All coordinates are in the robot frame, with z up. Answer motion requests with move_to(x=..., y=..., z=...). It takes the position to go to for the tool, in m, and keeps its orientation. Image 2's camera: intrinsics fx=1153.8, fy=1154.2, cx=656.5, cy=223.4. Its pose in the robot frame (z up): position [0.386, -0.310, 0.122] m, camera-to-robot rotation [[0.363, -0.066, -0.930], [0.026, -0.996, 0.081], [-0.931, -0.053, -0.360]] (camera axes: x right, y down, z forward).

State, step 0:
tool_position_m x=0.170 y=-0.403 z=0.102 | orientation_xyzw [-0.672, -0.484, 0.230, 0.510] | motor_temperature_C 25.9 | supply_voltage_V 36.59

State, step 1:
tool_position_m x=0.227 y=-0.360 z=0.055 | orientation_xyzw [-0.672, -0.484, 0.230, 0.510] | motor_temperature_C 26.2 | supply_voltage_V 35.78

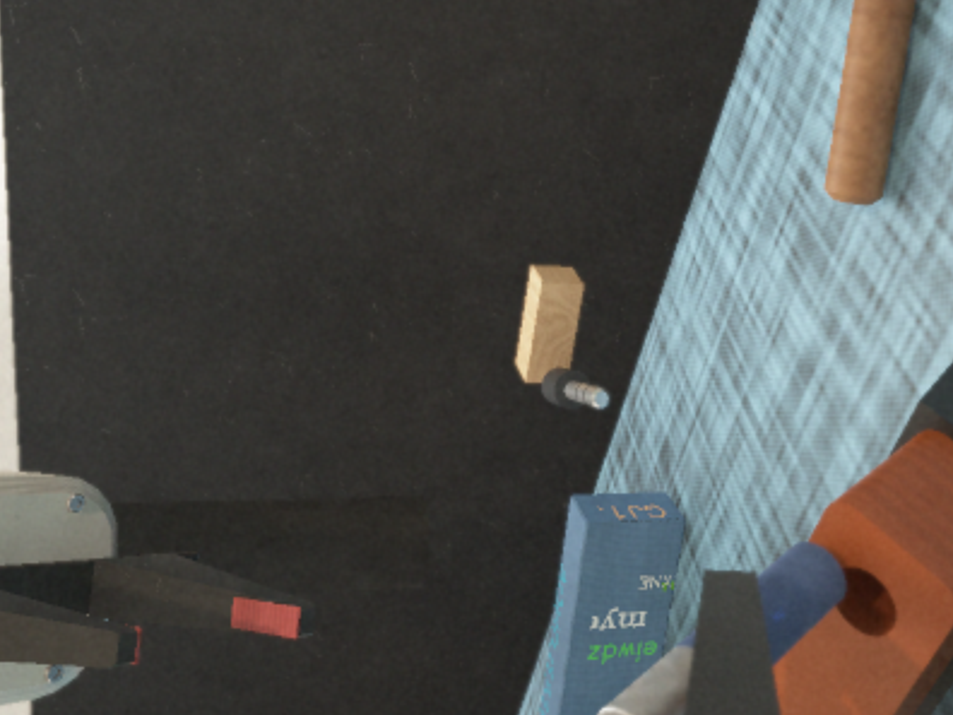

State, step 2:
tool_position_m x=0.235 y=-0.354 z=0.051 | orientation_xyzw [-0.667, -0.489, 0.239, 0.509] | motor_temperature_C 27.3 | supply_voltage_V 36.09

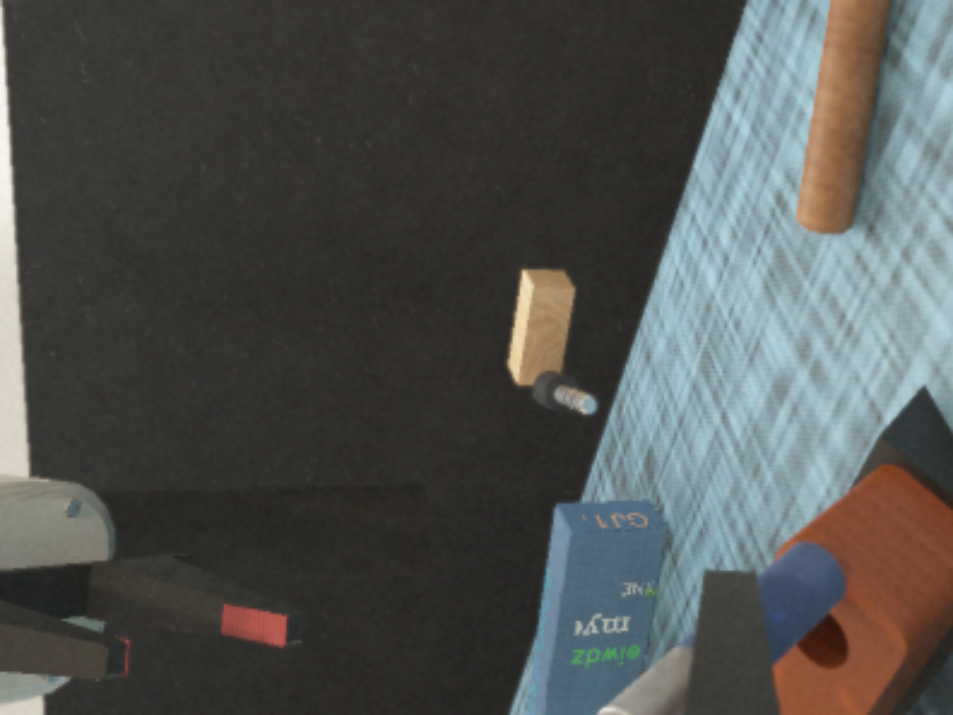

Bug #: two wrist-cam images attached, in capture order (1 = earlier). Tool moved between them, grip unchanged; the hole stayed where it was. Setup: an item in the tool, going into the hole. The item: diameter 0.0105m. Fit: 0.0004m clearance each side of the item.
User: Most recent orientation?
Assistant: [-0.667, -0.489, 0.239, 0.509]
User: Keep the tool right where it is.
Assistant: move_to(x=0.235, y=-0.354, z=0.051)
